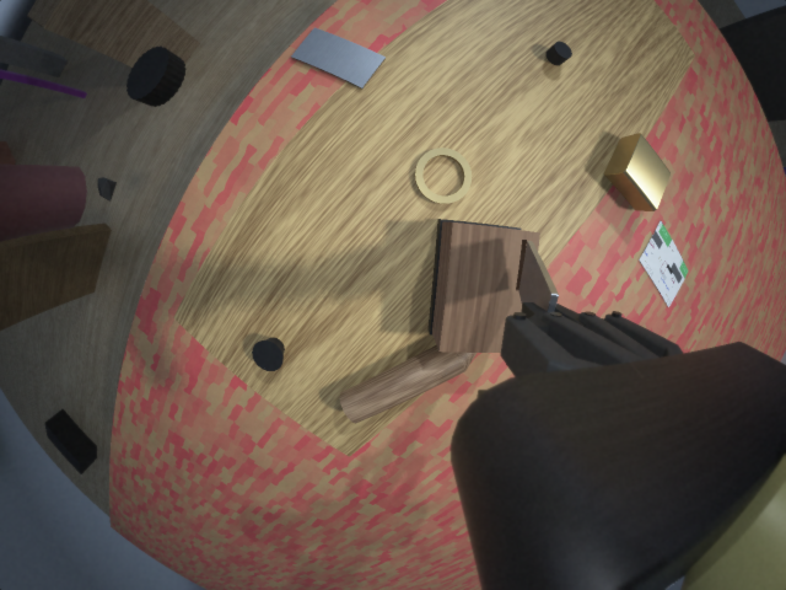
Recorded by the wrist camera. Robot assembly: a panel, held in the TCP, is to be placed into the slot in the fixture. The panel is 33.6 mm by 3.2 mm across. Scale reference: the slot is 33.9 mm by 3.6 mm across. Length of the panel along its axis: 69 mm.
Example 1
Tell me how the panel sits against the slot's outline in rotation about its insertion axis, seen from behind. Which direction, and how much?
Counterclockwise, 2.5 degrees
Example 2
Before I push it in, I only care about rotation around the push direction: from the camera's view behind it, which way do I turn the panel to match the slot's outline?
Clockwise
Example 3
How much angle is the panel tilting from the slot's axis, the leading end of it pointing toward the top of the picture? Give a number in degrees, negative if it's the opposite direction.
18.0
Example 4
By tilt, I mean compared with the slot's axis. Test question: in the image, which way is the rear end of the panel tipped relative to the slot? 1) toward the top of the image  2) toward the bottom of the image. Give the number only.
2
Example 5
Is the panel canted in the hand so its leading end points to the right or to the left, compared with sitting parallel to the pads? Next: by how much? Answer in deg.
right, 15.5 degrees
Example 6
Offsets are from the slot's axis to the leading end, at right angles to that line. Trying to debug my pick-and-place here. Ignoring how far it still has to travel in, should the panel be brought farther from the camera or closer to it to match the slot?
Farther
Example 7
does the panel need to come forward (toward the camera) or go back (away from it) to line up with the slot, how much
back, 2.7 mm
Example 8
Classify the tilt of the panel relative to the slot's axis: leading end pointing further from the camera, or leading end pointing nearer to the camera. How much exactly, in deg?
further, 11.4 degrees
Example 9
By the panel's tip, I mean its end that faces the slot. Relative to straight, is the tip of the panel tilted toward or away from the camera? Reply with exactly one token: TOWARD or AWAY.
AWAY
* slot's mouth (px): (521, 265)
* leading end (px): (525, 266)
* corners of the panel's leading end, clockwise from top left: (527, 240), (532, 241), (523, 291), (518, 290)
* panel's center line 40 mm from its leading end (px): (535, 297)
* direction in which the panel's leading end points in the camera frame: [0.25, -0.46, 0.85]
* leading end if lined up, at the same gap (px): (529, 268)
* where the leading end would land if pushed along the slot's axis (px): (518, 263)
